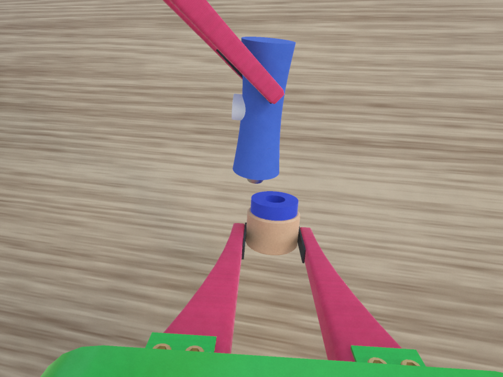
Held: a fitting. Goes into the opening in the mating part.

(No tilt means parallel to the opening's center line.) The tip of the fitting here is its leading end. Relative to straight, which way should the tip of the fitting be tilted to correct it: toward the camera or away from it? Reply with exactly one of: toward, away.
toward
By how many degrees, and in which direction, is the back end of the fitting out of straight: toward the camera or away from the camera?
8°, toward the camera
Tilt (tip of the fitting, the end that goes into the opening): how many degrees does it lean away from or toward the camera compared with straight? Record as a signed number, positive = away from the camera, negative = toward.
8°
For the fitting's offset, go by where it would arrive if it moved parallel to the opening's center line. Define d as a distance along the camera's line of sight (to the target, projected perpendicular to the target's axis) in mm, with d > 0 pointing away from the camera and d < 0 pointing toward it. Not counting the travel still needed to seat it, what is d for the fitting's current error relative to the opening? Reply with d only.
-2.5
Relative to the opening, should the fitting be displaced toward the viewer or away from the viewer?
Away from the viewer
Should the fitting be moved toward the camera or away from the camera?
away from the camera
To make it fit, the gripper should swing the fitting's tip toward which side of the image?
Right
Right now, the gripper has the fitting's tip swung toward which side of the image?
Left
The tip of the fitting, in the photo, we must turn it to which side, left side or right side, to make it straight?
right
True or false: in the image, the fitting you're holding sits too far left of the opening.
True
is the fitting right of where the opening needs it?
no
